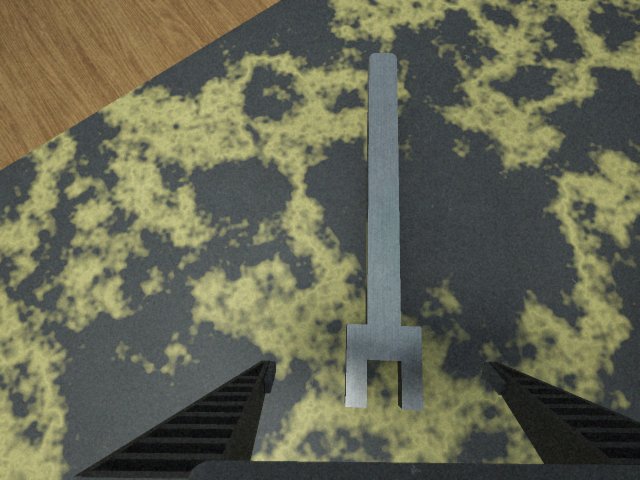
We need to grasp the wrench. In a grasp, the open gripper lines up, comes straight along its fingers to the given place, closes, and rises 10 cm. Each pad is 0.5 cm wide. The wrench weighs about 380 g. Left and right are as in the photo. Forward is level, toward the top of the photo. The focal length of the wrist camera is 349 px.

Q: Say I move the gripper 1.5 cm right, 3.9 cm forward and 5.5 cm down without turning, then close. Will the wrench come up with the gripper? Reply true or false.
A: true

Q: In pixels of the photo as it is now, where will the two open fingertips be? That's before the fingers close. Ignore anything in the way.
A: (318, 283) and (459, 284)

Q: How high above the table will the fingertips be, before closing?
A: 0.6 cm
